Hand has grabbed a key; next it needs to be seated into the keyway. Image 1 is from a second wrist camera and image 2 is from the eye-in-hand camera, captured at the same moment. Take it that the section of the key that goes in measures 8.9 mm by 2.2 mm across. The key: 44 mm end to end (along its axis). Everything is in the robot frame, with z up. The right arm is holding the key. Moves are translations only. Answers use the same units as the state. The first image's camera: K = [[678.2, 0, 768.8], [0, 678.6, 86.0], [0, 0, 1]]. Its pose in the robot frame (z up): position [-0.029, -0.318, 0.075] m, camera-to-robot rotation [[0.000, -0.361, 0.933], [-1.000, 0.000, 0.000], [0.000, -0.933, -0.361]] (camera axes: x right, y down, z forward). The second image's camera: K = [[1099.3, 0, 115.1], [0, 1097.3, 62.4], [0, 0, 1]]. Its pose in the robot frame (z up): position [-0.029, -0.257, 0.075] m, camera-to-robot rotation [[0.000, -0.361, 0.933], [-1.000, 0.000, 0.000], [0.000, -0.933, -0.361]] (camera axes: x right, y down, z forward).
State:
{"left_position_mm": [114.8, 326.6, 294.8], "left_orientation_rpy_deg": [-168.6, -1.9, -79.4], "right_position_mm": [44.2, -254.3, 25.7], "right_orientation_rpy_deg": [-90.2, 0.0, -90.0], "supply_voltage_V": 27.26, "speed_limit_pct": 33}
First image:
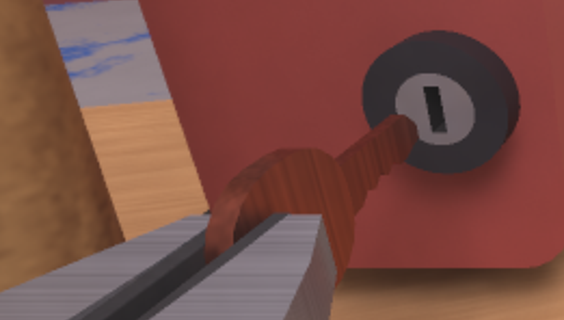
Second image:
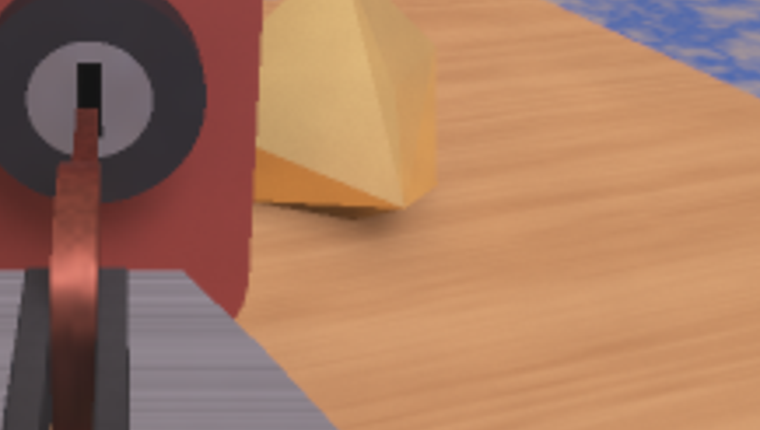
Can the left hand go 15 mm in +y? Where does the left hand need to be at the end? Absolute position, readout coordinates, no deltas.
[114.8, 341.6, 294.8]
